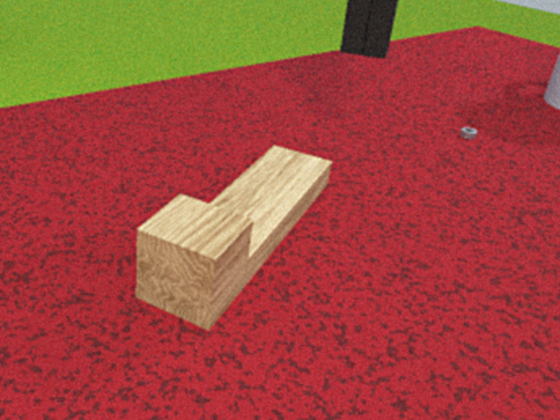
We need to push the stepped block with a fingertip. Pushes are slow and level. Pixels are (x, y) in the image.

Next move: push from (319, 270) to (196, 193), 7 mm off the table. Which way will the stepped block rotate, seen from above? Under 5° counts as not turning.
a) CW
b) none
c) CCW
c
